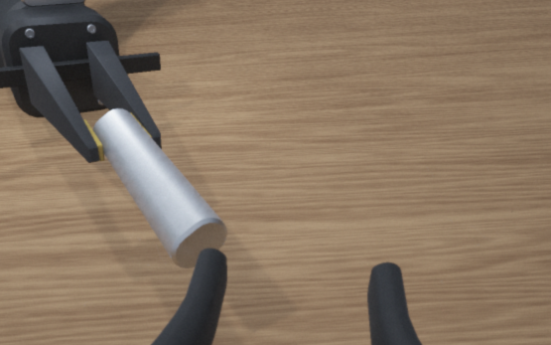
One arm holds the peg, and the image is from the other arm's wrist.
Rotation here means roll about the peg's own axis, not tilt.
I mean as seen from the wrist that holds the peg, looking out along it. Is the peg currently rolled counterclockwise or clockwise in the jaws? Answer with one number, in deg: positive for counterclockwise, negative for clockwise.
-31.7
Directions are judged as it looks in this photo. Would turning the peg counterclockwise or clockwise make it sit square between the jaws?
Clockwise
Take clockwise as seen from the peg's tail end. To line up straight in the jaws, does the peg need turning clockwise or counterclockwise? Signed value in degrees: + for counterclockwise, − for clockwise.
31.7
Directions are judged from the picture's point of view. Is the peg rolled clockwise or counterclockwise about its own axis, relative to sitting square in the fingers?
Counterclockwise
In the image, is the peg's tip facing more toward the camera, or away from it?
Toward
